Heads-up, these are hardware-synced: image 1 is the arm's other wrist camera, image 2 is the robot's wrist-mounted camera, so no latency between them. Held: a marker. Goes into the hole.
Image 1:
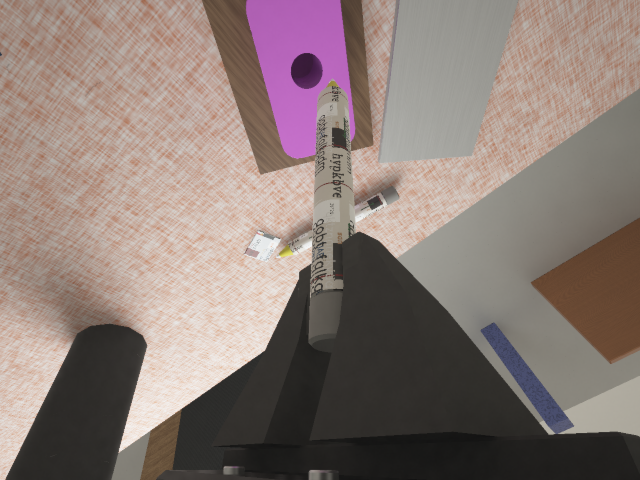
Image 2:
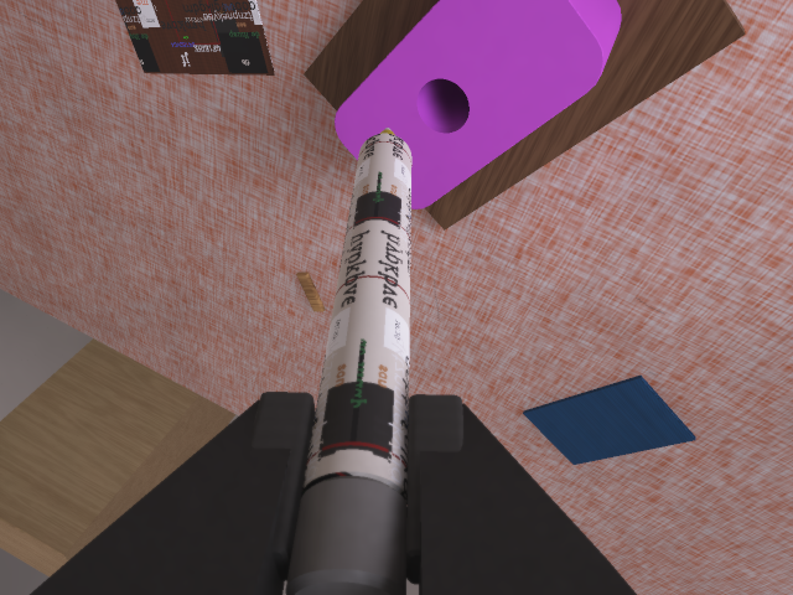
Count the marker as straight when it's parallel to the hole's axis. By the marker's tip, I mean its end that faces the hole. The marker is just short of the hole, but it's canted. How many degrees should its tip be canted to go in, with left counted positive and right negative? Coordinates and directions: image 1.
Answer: +11°

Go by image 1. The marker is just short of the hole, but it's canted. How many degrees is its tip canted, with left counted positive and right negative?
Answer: -11°

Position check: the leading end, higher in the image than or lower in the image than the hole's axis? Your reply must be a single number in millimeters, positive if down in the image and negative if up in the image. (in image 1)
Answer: -1.3

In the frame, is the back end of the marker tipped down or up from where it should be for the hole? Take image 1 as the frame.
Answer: down

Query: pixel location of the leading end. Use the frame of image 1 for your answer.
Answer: (332, 80)

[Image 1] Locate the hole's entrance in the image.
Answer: (306, 71)

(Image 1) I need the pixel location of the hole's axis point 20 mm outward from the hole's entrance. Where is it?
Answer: (312, 77)

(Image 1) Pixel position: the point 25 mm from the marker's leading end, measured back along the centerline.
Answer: (332, 108)

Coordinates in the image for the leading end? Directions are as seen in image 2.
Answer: (387, 129)

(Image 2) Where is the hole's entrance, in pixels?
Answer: (442, 106)

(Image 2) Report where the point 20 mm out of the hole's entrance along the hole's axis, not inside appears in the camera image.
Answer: (422, 130)

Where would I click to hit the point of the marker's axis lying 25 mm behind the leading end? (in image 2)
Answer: (384, 168)

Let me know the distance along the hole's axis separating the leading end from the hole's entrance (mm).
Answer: 34.8 mm

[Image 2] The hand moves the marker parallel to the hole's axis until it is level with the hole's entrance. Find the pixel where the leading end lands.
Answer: (427, 88)

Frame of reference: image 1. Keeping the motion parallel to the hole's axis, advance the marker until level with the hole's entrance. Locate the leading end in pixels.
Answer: (320, 68)

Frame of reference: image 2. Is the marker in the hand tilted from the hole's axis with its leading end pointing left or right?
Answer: Left

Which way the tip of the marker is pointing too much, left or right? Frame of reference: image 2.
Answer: It points too much to the left.
